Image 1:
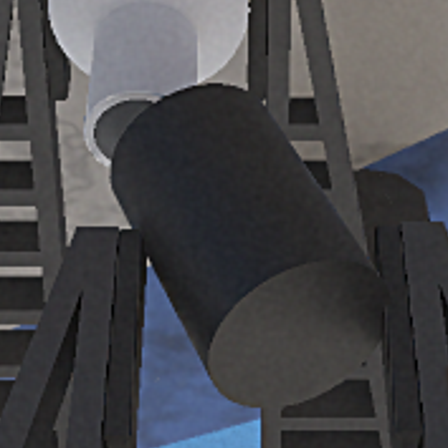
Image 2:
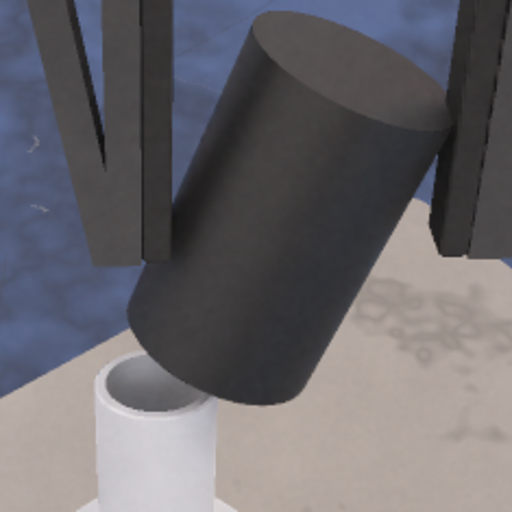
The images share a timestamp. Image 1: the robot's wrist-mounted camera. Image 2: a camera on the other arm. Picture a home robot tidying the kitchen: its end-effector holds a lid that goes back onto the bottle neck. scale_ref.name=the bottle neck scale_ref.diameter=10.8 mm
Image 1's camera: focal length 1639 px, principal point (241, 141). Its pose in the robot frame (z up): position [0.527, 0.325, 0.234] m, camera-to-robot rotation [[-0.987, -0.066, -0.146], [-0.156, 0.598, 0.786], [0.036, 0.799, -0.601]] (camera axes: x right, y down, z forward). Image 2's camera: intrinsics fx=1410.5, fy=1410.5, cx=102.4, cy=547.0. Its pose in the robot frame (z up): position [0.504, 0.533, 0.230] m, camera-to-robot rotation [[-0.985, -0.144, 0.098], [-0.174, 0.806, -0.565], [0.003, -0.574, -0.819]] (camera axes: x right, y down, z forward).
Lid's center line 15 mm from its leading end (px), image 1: (251, 254)
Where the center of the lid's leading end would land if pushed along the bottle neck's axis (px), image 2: (215, 378)
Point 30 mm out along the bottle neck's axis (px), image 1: (122, 363)
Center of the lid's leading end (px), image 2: (216, 344)
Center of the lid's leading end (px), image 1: (192, 153)
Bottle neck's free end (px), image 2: (156, 382)
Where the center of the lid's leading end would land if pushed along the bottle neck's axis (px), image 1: (192, 130)
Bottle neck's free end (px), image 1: (139, 135)
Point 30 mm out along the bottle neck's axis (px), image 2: (155, 41)
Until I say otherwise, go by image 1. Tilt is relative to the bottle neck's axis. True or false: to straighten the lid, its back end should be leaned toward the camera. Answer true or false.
false
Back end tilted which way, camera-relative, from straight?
Toward the camera.
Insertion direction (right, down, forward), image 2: [0.03, 0.75, 0.66]
